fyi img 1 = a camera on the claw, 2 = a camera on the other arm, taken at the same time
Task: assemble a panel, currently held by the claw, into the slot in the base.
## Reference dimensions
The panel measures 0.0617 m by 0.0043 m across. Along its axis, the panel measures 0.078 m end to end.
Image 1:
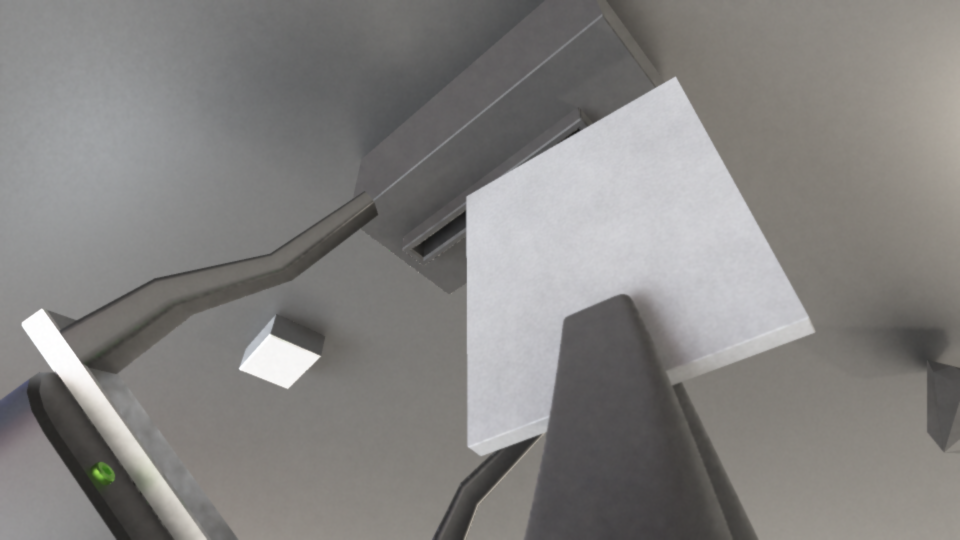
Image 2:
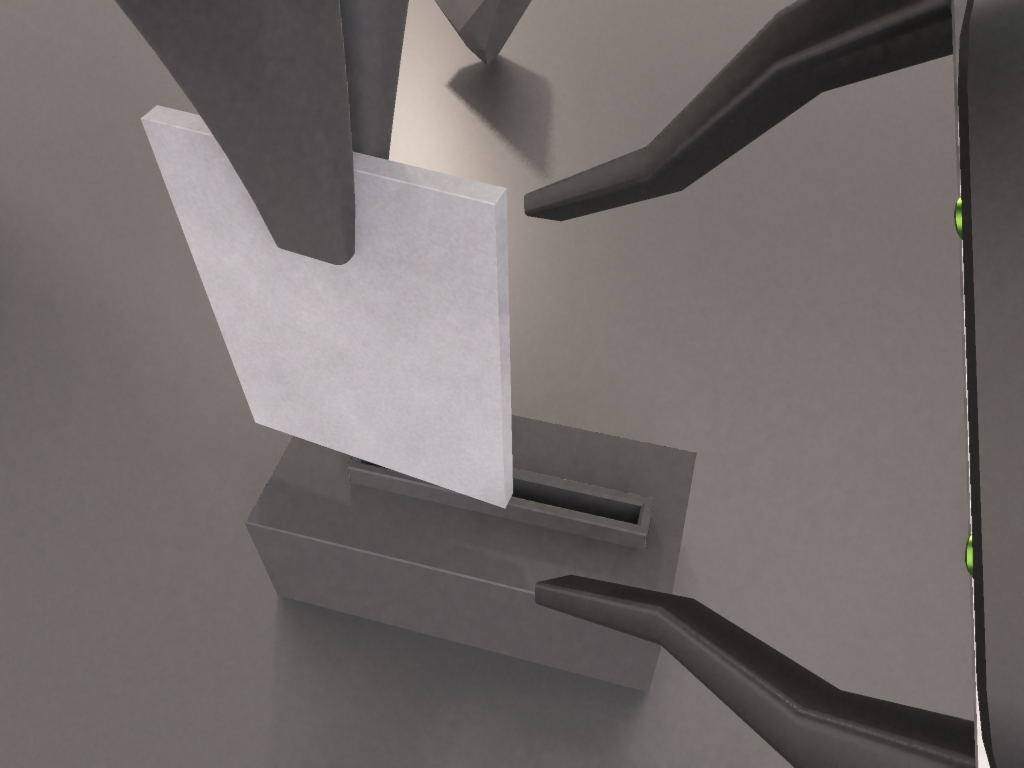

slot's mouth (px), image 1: [494, 199]
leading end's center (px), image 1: [567, 146]
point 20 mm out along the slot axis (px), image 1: [497, 246]
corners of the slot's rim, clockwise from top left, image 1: [412, 250], [579, 129], [589, 141], [423, 258]
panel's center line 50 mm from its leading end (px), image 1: [597, 280]
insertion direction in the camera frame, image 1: [-0.02, -0.69, 0.72]
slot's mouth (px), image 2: [497, 482]
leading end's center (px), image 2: [379, 457]
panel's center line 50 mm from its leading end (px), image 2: [343, 287]
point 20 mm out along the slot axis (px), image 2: [494, 424]
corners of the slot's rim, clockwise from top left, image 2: [367, 444], [641, 504], [637, 523], [359, 460]
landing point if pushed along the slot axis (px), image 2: [380, 462]
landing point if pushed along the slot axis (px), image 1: [566, 142]
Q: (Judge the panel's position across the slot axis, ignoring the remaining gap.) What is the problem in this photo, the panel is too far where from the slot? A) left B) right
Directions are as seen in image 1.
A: B
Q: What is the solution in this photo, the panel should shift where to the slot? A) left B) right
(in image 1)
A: A
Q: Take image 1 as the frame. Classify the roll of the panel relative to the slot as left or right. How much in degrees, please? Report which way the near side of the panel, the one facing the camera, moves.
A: right, 7°
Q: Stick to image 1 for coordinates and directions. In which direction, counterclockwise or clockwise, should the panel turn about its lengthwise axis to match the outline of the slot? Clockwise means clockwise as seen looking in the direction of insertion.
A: counterclockwise
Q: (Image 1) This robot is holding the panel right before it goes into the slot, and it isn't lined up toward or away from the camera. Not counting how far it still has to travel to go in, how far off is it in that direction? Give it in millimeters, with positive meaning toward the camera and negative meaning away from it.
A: +15 mm
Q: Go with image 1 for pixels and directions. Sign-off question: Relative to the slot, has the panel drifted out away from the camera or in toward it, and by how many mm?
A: In toward the camera, 15 mm
